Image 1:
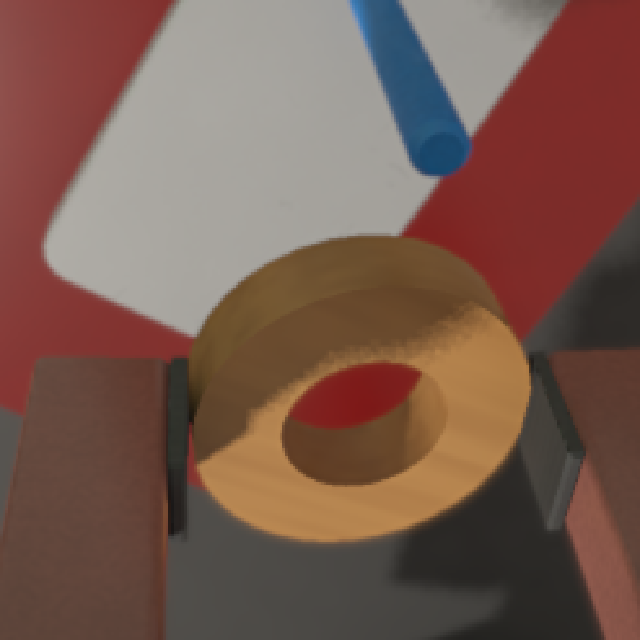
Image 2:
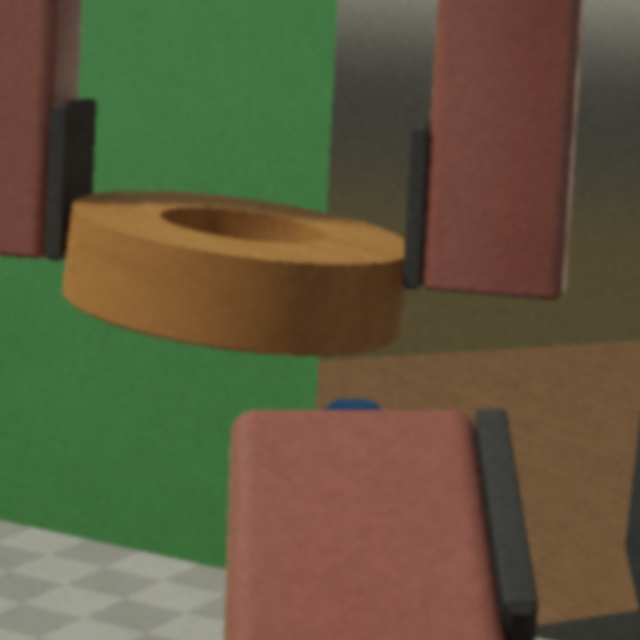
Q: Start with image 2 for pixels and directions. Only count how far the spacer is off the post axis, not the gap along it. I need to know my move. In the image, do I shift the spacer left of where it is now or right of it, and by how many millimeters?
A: Right of it, 13.2 mm
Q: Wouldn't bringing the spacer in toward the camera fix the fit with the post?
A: No
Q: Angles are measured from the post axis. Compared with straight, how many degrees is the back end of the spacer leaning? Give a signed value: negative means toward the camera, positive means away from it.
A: -3°
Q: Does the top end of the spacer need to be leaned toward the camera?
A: No
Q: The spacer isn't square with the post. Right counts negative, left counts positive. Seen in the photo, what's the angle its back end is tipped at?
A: -5°
